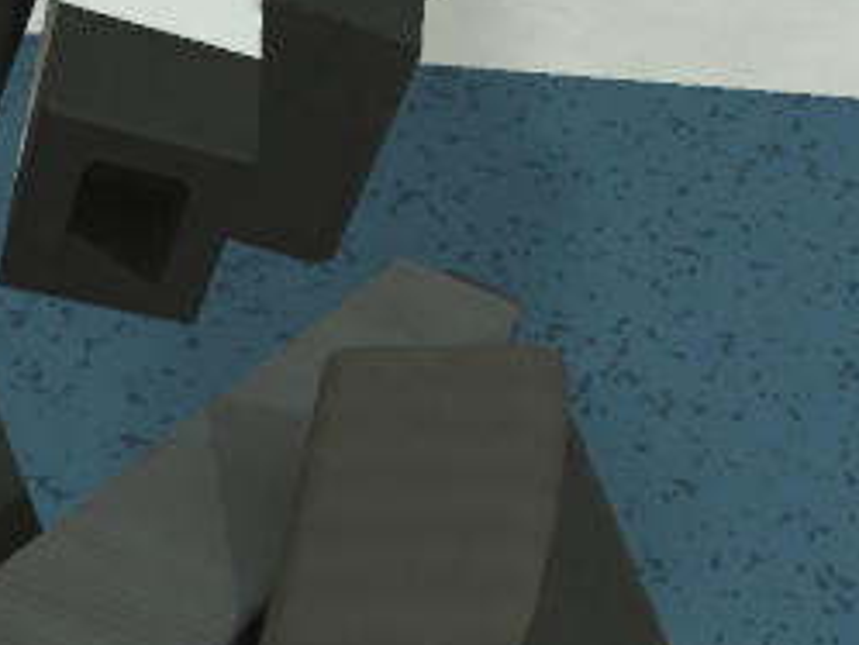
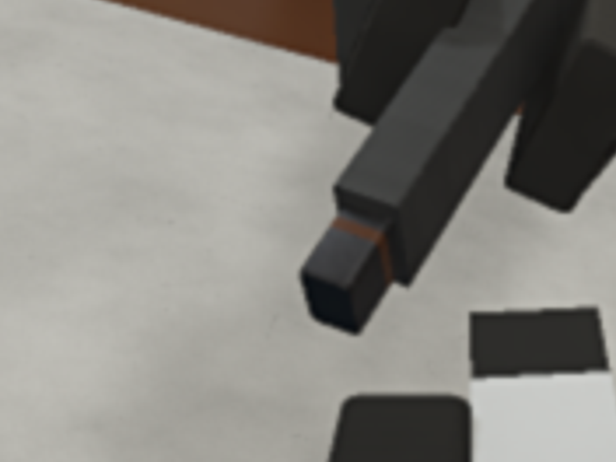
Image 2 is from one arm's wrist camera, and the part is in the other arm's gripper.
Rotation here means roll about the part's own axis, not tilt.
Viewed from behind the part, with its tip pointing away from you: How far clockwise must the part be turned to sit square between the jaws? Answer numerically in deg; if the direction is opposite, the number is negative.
-23
